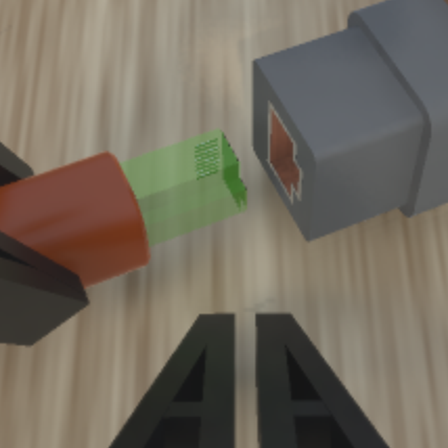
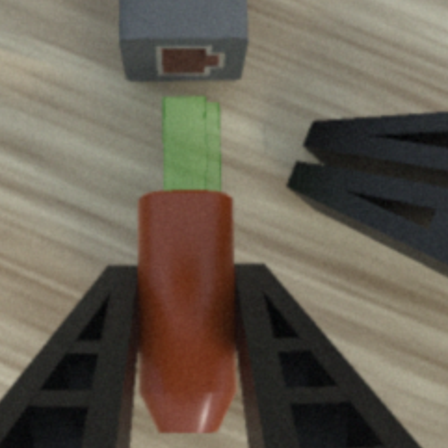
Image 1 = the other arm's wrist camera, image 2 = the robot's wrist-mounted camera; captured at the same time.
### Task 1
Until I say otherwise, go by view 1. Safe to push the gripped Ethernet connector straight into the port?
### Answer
Yes. It's lined up and straight, so slide it straight in.
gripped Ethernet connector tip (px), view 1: (231, 171)
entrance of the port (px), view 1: (281, 153)
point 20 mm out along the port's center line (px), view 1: (149, 200)
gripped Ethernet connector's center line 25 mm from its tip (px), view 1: (60, 232)
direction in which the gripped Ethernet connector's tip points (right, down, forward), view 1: [0.91, -0.35, 0.23]
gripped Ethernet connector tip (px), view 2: (184, 106)
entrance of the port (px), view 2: (183, 61)
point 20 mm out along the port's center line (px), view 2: (185, 181)
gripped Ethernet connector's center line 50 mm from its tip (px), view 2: (188, 426)
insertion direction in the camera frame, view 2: [-0.01, -0.98, 0.18]
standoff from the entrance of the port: 7.8 mm
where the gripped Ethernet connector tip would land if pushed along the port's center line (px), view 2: (183, 60)
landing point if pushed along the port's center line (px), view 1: (281, 152)
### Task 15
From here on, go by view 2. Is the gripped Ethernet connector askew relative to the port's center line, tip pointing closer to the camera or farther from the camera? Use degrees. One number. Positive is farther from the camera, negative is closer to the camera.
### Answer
0.0
